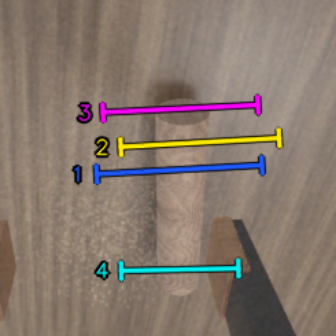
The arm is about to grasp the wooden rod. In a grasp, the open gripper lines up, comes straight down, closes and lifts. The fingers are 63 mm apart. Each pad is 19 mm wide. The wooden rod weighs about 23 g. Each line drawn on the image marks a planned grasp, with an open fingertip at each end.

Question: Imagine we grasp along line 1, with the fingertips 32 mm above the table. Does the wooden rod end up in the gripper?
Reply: No.
